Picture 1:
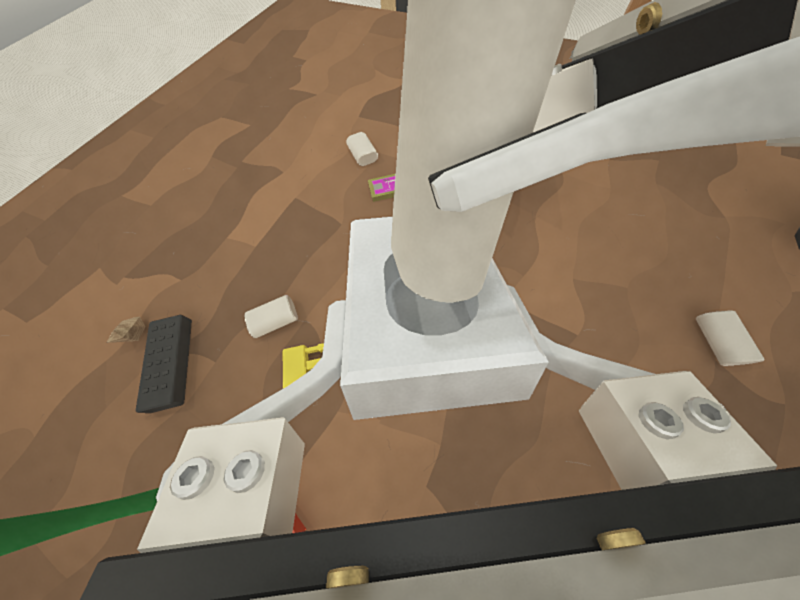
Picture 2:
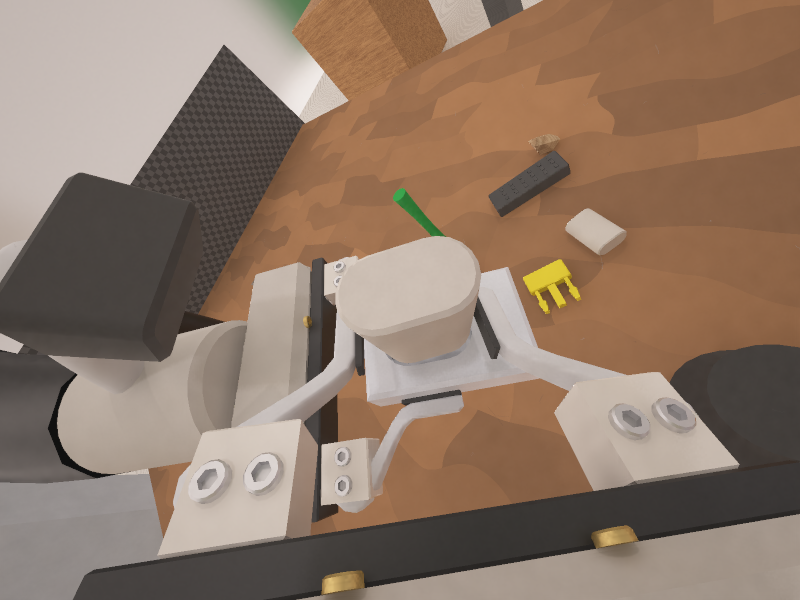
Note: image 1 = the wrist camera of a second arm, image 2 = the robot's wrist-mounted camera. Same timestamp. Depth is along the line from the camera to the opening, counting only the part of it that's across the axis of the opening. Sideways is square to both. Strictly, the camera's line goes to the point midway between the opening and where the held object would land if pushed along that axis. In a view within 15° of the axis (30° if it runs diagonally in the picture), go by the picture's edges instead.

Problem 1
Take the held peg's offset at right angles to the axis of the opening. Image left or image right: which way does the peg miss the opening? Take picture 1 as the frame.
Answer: Image right

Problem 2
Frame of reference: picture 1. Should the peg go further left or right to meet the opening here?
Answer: left

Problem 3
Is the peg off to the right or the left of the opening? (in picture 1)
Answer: It's off to the right.

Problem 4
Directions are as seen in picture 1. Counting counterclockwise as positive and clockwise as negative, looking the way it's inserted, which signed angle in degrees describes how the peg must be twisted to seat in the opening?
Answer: -5.6°

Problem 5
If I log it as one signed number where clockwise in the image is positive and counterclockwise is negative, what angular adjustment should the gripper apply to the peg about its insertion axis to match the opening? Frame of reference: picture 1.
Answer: 5.6°

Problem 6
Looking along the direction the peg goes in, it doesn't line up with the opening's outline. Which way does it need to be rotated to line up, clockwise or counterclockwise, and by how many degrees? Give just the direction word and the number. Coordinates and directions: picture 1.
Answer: clockwise 5.6

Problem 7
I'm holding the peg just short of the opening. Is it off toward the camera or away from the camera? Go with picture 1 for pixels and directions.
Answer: It's off away from the camera.

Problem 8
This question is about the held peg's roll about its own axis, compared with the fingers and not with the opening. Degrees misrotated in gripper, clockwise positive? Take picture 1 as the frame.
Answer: -7.3°

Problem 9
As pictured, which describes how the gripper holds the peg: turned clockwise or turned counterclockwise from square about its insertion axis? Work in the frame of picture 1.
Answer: It's held turned counterclockwise from square.

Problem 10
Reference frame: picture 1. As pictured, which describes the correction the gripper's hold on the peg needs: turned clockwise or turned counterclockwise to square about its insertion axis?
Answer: It needs to be turned clockwise.

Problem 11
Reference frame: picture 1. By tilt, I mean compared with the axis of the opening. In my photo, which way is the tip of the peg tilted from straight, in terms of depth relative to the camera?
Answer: Toward the camera

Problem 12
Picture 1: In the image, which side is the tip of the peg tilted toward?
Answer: Left

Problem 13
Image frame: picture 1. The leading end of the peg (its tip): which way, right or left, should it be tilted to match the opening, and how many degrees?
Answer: Right, 7.4°
